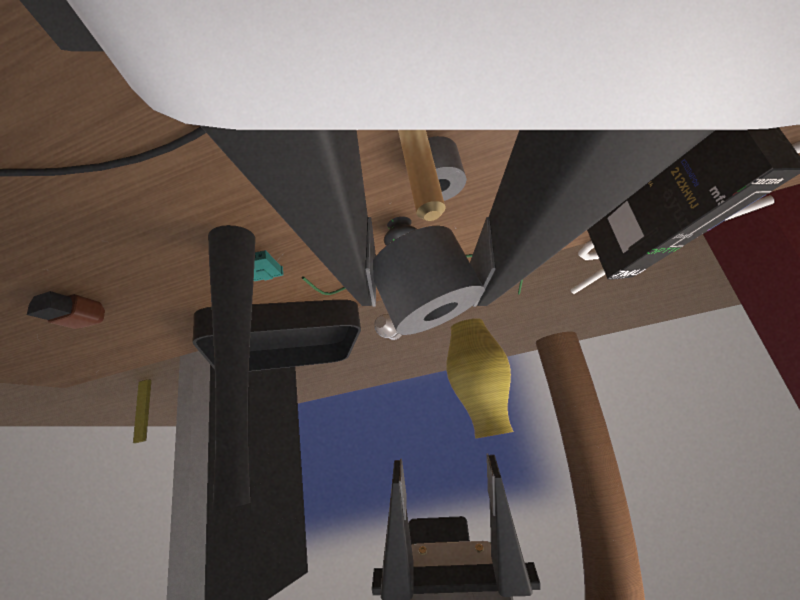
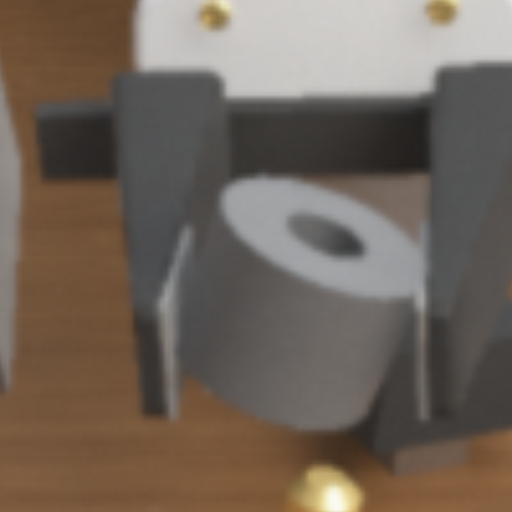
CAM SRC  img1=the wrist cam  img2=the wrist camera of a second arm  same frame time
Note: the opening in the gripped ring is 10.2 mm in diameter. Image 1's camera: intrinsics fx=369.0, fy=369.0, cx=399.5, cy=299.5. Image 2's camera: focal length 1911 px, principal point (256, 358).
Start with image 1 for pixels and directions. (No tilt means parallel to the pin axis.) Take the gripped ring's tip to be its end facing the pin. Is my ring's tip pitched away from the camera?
No.
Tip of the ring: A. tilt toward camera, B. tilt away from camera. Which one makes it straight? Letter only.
B
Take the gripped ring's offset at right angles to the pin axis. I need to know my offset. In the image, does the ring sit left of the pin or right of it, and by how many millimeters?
Left of it, 8 mm
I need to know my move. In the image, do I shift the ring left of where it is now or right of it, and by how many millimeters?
Right of it, 8 mm
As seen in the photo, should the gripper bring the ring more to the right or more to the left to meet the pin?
It should bring it more to the right.
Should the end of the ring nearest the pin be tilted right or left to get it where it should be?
right
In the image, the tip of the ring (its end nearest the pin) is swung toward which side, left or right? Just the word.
left
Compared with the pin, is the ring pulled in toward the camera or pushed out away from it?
Pulled in
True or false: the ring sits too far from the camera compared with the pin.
False
